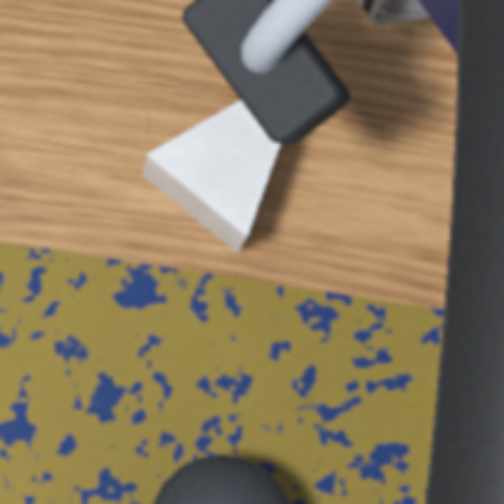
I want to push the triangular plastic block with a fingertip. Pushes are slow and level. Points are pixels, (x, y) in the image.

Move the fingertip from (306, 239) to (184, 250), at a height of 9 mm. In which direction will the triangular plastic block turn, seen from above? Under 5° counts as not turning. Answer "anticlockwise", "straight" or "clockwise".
clockwise

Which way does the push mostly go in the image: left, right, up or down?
left
